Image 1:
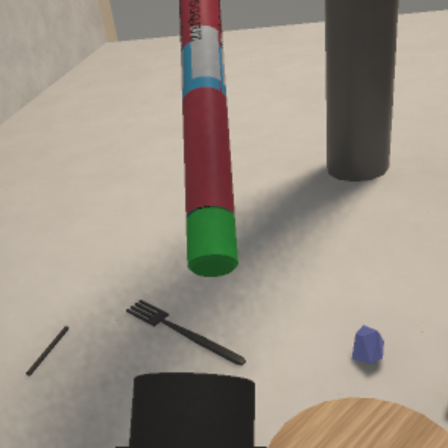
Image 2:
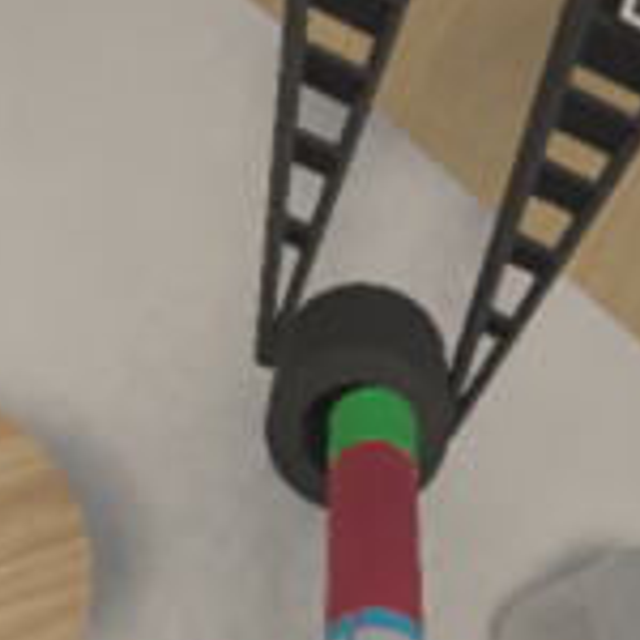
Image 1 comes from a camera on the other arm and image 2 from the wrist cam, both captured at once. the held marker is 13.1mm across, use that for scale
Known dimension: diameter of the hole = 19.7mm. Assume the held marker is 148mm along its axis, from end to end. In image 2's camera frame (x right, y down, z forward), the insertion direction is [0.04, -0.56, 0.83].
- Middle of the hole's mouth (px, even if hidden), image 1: (194, 380)
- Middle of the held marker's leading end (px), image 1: (213, 268)
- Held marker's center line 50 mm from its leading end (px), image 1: (205, 111)
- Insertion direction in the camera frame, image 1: [-0.04, 0.95, -0.30]
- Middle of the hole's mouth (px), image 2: (356, 434)
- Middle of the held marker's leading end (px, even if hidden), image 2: (372, 421)
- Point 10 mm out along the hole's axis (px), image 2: (354, 461)
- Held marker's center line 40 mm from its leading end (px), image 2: (373, 583)
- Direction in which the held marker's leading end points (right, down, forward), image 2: [0.01, -0.66, 0.75]
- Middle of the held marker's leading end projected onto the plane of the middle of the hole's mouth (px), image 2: (376, 351)
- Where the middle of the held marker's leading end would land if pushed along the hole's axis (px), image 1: (209, 373)
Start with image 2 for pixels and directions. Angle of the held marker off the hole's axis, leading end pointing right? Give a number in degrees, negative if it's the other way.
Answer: -2
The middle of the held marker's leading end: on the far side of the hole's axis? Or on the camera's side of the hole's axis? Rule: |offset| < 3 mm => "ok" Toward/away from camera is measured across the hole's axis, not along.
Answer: Camera's side
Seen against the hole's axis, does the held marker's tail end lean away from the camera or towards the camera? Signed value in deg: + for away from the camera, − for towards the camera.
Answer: 7
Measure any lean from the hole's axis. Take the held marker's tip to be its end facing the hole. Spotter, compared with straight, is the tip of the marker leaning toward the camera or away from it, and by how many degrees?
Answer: Toward the camera, 7°
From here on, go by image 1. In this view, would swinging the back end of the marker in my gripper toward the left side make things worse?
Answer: Yes
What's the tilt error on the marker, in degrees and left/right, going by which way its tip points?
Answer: 5° right
